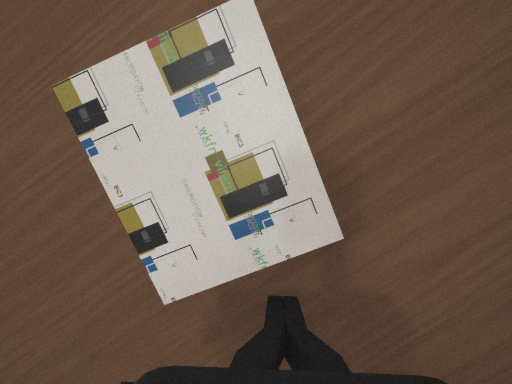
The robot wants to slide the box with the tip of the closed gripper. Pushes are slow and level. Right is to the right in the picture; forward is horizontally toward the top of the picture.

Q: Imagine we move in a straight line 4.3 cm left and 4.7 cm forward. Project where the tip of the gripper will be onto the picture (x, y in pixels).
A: [197, 222]

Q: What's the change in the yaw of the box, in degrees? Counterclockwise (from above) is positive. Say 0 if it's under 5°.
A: -22
